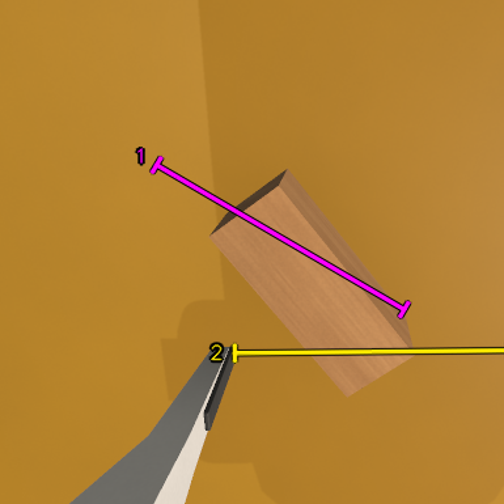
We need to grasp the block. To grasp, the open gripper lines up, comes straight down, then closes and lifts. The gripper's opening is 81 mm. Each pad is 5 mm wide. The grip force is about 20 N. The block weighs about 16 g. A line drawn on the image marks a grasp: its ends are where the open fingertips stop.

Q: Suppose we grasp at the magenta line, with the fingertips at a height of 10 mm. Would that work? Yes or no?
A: No
